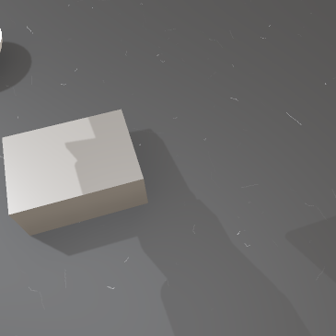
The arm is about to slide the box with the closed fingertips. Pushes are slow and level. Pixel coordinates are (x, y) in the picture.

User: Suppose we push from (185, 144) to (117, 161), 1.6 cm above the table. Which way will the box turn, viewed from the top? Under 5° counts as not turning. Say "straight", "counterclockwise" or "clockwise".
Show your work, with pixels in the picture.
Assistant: In the picture, it goes mostly left.
The center of mass is at (76, 171).
The push's line passes through the center of mass.
Pushing left, through the center of mass, slides it with almost no turn.
Answer: straight
